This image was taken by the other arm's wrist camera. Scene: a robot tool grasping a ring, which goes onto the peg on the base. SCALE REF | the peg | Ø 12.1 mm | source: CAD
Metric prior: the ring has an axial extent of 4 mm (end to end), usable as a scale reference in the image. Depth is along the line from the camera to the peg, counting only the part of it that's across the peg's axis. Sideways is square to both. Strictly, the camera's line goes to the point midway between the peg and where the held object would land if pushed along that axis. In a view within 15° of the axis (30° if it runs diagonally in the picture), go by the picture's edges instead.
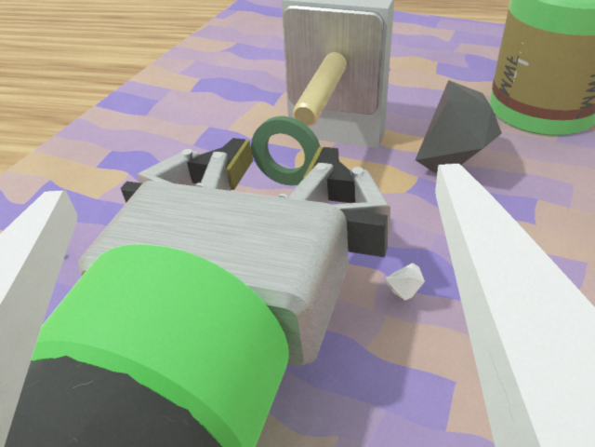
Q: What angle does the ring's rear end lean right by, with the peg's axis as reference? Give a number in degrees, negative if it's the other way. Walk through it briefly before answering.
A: Leading end at (287,149)
10 mm back along its center line: (279,159)
If it were straight, that would be at (280,161)
The difference has a component of 2.2 px left
At about 2.26 px/mm, that's 2.2 / 2.26 = 1.0 mm
Its rear end leans asin(1.0 / 10) = 6° that way, so its leading end points right
Final answer: -6
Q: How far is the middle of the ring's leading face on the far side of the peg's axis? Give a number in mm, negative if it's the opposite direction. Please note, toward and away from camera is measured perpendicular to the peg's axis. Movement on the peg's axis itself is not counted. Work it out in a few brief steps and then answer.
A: Leading end at (287,149), peg at (304,116)
Gap along the axis ≈ 11.5 mm
Pushed straight on, it lands at (295,135)
Its miss has a component of 21.4 px farther from the camera
Scale that way ≈ 1.75 px/mm
Offset = 21.4 / 1.75 = 12.2 mm
Final answer: 12.2
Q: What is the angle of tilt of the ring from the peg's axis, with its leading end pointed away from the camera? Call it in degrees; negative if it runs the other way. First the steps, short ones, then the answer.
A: If it were straight, the ring would be seen about 39° from end-on
It's seen about 35° from end-on
Its rear end leans 39 - 35 = 4° closer to the camera, so its leading end points farther from the camera
Final answer: 4
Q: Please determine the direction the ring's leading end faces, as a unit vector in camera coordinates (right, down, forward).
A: [0.36, -0.54, 0.76]
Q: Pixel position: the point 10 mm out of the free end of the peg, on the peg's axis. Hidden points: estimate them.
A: (297,127)
